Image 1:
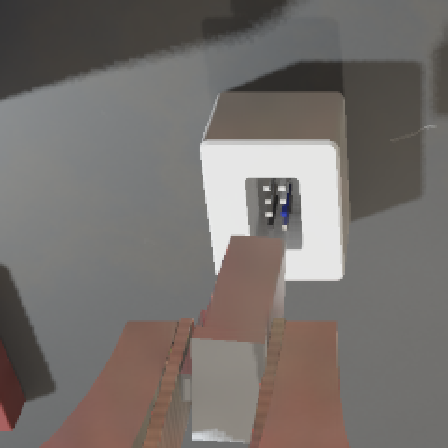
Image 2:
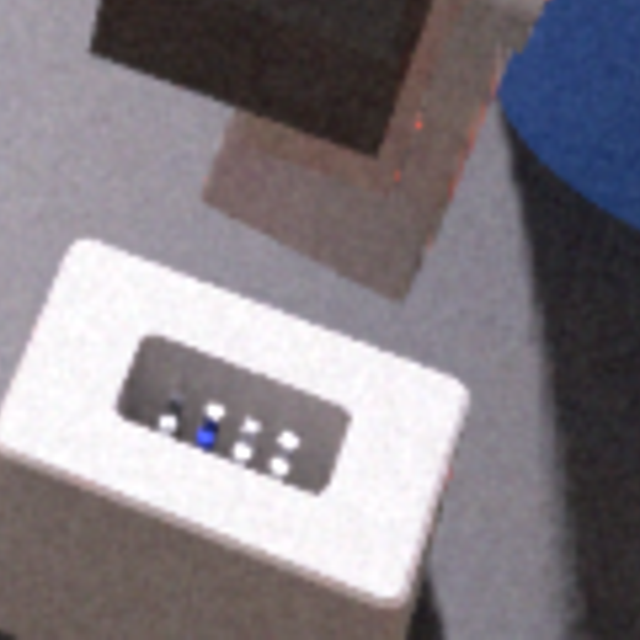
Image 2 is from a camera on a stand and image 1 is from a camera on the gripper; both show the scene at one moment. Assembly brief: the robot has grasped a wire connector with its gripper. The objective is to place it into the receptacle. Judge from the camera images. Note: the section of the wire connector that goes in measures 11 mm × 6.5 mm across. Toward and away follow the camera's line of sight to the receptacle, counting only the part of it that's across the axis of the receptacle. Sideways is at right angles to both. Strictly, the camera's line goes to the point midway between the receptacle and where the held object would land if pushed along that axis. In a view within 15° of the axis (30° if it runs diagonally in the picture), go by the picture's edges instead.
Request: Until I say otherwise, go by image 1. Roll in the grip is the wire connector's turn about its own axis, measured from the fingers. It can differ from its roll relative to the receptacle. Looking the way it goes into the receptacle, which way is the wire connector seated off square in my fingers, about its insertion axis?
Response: Clockwise
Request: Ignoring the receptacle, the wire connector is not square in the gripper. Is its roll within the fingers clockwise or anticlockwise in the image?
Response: Clockwise
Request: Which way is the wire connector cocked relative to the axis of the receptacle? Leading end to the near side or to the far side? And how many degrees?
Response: 5 degrees to the far side
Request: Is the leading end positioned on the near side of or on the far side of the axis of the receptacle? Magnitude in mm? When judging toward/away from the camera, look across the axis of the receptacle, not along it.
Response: 1.9 mm to the near side
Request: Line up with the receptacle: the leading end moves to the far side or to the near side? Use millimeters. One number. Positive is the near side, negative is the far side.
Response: -1.9
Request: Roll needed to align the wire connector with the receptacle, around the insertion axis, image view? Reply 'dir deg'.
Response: ccw 5
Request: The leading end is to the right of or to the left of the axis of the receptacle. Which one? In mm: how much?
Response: 0.5 mm left
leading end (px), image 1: [257, 276]
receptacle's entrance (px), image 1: [274, 214]
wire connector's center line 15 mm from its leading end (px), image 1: [237, 351]
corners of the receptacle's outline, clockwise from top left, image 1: [243, 177], [298, 177], [304, 250], [251, 250]
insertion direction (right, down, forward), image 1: [0.00, -0.54, 0.84]
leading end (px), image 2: [317, 218]
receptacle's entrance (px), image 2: [232, 412]
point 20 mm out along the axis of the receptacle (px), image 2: [291, 145]
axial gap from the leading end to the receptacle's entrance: 15.7 mm
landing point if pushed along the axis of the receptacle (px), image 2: [269, 425]
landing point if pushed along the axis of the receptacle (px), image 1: [272, 202]
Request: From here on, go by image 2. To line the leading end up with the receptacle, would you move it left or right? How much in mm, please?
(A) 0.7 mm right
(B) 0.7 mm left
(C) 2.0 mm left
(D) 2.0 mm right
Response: C
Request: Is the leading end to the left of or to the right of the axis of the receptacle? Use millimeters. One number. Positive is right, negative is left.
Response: 2.0
